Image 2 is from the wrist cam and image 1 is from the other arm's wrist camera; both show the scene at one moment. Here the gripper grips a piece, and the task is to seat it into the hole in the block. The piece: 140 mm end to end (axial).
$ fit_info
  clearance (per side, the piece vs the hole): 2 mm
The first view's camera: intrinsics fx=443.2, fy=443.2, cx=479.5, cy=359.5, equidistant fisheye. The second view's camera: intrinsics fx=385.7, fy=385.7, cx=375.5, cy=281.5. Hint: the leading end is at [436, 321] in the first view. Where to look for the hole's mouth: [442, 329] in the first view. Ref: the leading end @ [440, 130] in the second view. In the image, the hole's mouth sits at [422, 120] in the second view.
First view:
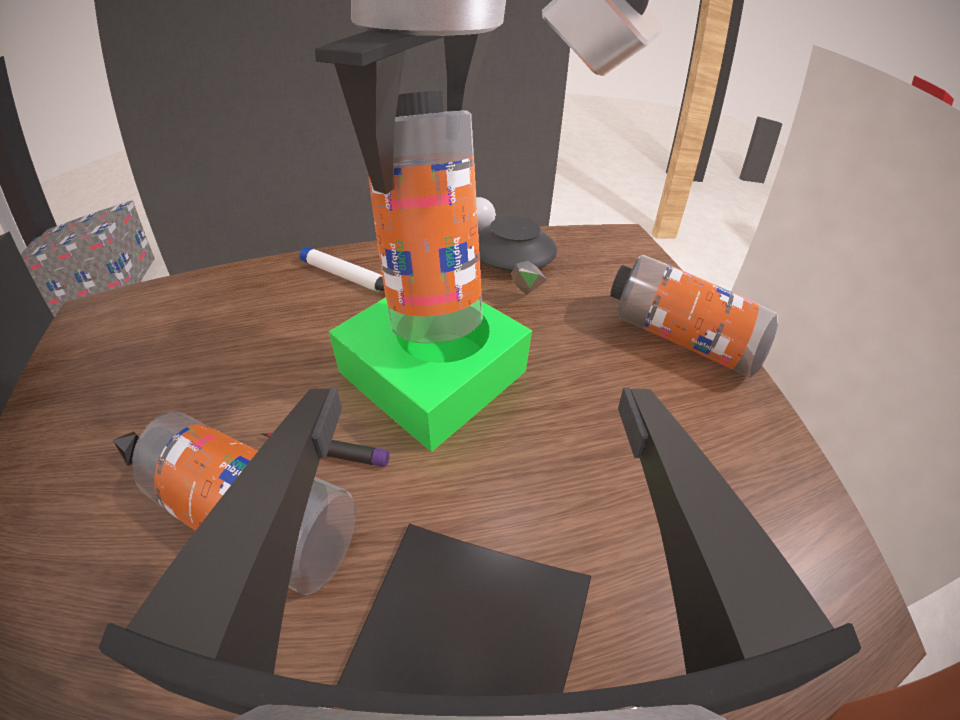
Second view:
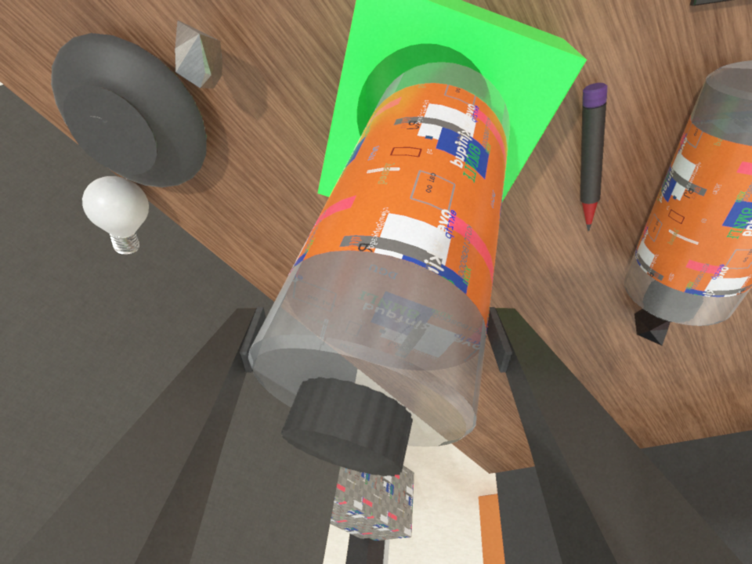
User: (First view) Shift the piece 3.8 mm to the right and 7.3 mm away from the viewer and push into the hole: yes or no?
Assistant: No. Tilt the piece's tail end 3.7 degrees to the right and 12.8 degrees toward the viewer, pivoting on its leading end. Then make that move, and guide it straight in.
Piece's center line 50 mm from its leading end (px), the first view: [428, 246]
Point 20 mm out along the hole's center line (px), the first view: [442, 305]
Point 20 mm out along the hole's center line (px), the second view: [421, 137]
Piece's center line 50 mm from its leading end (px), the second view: [417, 204]
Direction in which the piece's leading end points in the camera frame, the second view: [0.26, -0.77, 0.58]
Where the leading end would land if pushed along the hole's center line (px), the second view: [440, 119]
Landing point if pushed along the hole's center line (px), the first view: [437, 336]
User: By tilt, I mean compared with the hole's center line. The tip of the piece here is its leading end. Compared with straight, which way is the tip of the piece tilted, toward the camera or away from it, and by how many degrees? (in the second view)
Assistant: Toward the camera, 9.2°
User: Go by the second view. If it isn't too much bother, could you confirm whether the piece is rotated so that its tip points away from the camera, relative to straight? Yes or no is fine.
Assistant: No
